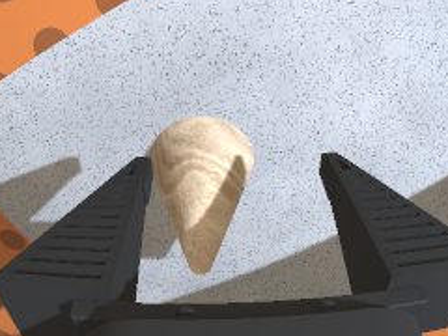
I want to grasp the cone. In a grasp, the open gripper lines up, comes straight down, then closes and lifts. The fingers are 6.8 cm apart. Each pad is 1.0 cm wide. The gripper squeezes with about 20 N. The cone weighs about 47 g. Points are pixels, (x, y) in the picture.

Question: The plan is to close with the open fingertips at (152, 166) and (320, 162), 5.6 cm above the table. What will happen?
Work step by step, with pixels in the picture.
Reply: Way in: clear.
Between the pads: nothing. They close 2.2 cm to the side of it.
Answer: The fingers miss it, and close on air.
